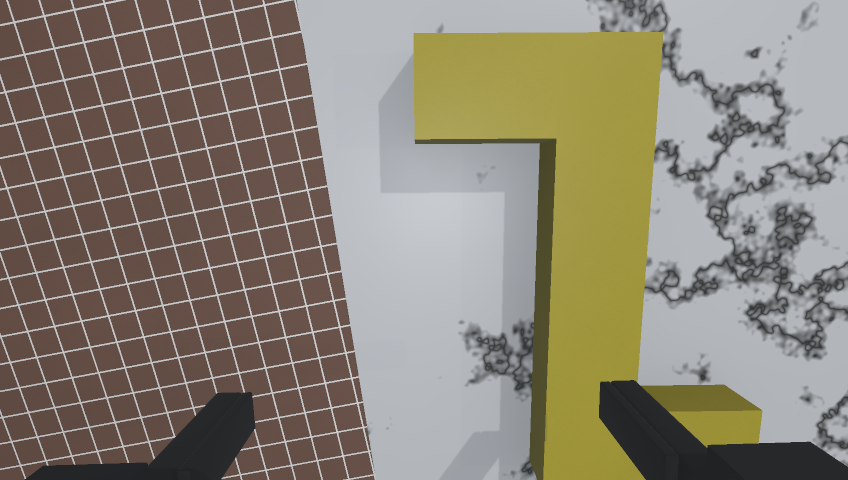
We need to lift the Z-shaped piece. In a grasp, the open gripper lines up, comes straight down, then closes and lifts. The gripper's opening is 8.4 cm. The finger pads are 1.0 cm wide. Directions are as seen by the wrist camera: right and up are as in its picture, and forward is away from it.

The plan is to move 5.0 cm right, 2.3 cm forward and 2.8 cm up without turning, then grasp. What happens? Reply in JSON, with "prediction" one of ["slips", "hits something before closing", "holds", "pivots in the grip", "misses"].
{"prediction": "holds"}

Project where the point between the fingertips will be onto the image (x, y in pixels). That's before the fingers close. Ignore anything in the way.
(591, 280)

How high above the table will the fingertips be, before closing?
1.0 cm

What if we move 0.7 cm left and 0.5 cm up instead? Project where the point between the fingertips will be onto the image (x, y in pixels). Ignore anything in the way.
(397, 382)
